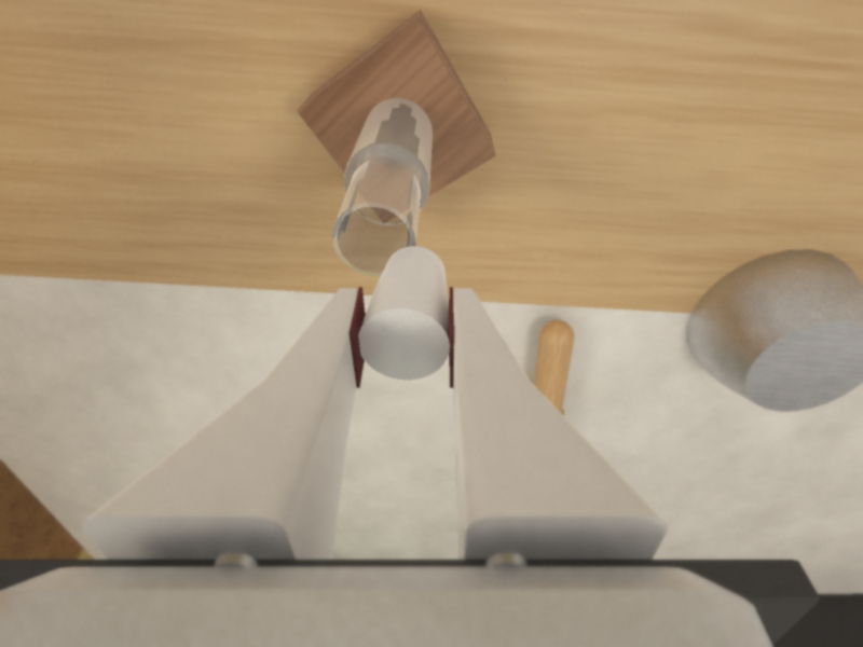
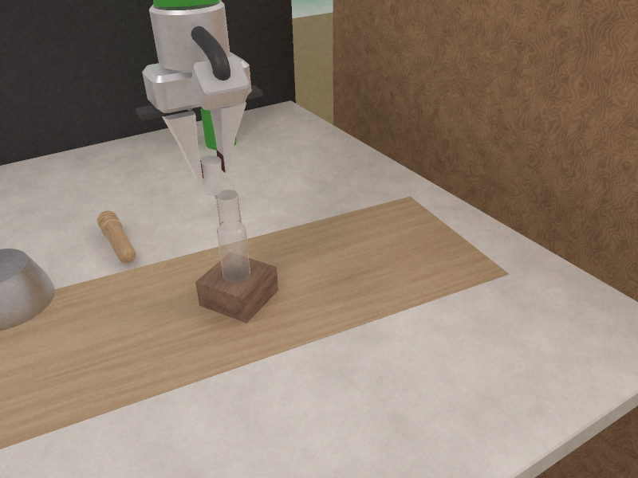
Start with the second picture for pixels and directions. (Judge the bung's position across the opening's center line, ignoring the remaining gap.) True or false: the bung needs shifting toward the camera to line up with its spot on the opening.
True

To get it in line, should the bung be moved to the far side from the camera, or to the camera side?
To the camera side, 4.6 mm.

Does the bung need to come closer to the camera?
Yes.

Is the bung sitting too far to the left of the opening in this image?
Yes

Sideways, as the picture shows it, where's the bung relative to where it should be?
Too far left

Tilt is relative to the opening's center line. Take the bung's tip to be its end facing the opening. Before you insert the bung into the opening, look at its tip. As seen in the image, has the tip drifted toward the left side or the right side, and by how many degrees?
The left side, 2 degrees

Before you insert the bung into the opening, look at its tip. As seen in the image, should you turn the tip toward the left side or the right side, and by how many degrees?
The right side, 2 degrees

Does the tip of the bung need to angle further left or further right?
Further right
